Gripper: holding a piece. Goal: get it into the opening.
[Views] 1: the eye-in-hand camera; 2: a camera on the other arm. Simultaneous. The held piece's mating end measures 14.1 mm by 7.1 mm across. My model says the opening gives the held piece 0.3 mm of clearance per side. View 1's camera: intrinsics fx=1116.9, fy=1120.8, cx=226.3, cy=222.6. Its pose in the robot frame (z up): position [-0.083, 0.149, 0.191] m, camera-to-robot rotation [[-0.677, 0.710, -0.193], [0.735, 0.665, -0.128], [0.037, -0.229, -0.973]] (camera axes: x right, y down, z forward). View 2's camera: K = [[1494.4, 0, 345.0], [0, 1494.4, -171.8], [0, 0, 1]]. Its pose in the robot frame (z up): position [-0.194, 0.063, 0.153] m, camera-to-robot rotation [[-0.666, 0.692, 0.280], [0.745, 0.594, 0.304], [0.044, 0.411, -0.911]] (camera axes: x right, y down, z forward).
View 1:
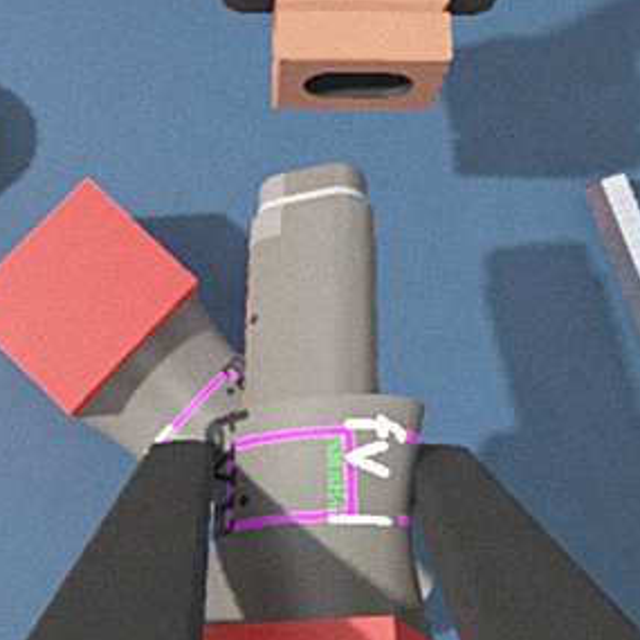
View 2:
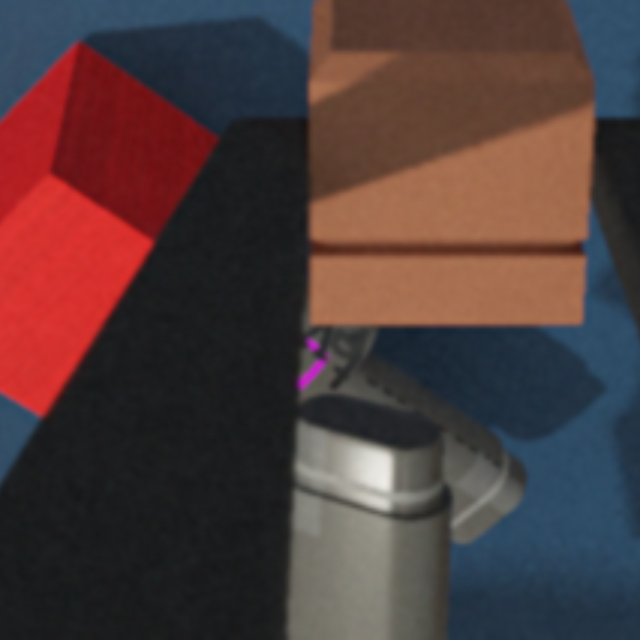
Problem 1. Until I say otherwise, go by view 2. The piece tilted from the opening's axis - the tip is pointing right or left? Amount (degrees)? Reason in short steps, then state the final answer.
Tip at (367, 420)
10 mm back along its center line: (364, 526)
If it were straight, that would be at (367, 512)
The difference has a component of 2.6 px left
At about 11.08 px/mm, that's 2.6 / 11.08 = 0.2 mm
Its rear end leans asin(0.2 / 10) = 1° that way, so its tip points right
=> 1 degree right
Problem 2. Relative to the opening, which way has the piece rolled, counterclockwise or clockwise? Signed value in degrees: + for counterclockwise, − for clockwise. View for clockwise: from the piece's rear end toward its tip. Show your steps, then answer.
Across its tip, its midline runs from (301, 402) to (436, 439)
Matched to the opening, that would run from (293, 418) to (442, 422)
So it's rolled about 26° counterclockwise
=> 26
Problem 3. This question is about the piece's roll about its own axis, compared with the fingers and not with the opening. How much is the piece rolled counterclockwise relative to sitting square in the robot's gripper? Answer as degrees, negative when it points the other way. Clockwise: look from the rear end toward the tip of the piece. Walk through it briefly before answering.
Across its tip, its midline runs from (301, 402) to (436, 439)
Square in the fingers, that would run from (293, 418) to (442, 423)
So it's rolled about 26° counterclockwise
=> 26
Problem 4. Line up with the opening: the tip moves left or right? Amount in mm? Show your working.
Tip at (367, 420), opening at (440, 273)
Gap along the axis ≈ 14.4 mm
Pushed straight in, it lands at (368, 281)
Its miss has a component of 72.2 px left
Scale that way ≈ 11.6 px/mm
Offset = 72.2 / 11.6 = 6.2 mm
=> 6.2 mm right
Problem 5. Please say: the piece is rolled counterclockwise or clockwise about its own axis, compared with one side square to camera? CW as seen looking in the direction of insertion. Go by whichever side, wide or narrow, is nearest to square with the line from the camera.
counterclockwise
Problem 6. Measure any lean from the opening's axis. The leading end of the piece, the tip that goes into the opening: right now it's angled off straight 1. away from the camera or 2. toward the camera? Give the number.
1
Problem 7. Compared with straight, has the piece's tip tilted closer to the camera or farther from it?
Farther from the camera.
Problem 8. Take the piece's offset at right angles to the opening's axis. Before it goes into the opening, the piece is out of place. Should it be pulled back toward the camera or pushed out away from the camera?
Pushed out
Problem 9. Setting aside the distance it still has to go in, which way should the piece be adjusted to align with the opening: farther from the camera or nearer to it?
Farther
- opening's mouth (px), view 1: (358, 85)
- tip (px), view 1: (312, 183)
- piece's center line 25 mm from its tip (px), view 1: (310, 364)
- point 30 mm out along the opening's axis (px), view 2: (434, 552)
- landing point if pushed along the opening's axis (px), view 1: (311, 81)
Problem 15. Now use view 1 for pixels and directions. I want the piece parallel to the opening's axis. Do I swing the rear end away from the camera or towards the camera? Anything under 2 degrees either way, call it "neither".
away
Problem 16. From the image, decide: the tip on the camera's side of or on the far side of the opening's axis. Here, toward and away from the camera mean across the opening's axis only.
camera's side
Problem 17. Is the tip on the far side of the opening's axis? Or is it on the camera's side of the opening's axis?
camera's side
